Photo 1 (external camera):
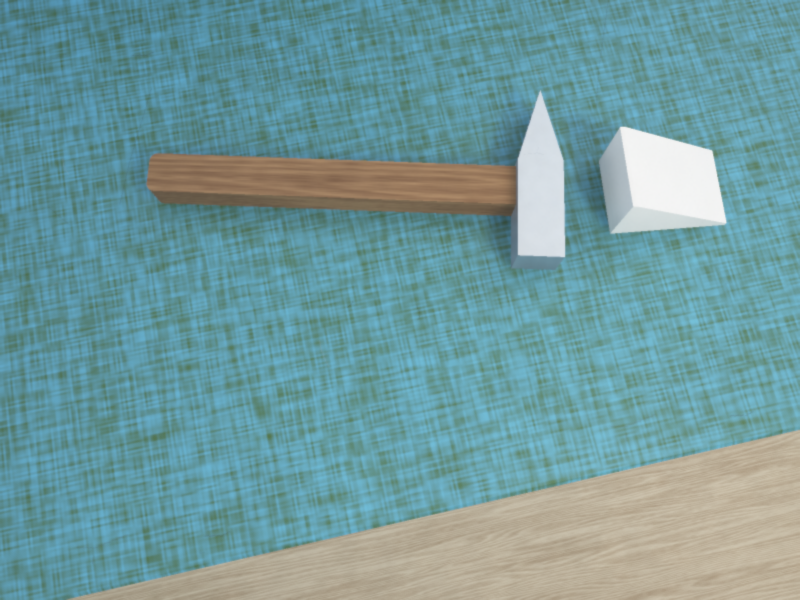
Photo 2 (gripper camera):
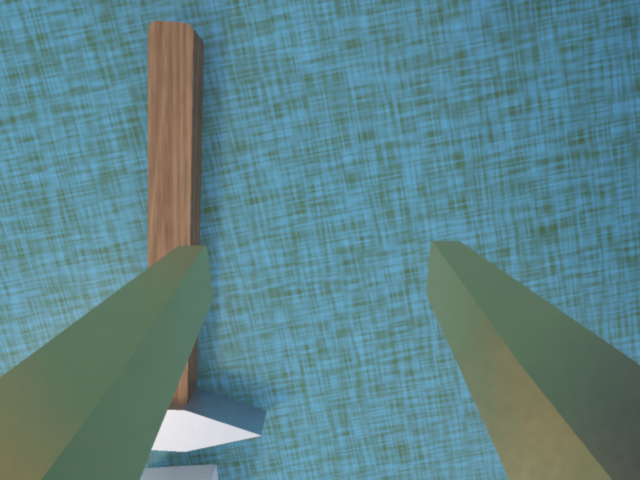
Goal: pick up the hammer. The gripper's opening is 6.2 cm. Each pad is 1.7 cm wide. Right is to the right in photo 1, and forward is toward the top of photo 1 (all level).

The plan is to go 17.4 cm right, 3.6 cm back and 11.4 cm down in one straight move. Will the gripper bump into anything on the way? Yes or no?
Yes
